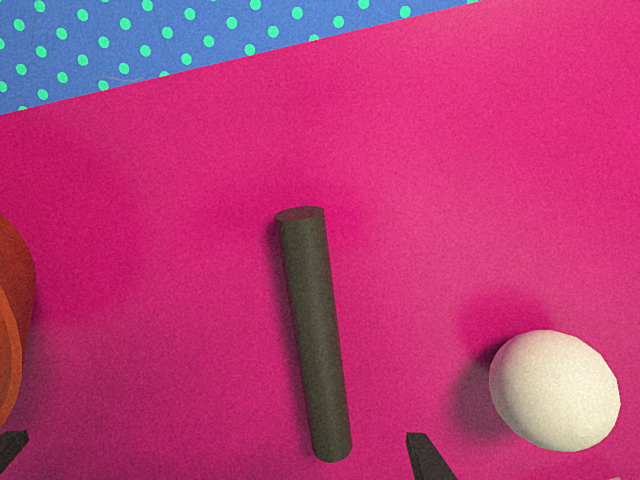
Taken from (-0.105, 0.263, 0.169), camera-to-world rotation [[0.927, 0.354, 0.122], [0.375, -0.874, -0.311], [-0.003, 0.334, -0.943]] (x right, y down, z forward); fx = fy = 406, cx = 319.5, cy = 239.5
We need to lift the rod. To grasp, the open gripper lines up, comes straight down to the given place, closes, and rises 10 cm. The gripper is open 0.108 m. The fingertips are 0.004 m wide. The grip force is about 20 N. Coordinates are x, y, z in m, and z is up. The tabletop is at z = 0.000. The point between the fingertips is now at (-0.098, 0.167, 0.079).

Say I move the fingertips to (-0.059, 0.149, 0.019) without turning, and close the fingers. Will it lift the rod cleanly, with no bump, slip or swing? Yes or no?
No

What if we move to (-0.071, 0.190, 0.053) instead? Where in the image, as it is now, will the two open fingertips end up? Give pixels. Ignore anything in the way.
(169, 350) and (491, 352)

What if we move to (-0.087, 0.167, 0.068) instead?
(84, 419) and (428, 421)

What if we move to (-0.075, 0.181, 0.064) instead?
(139, 388) and (480, 390)
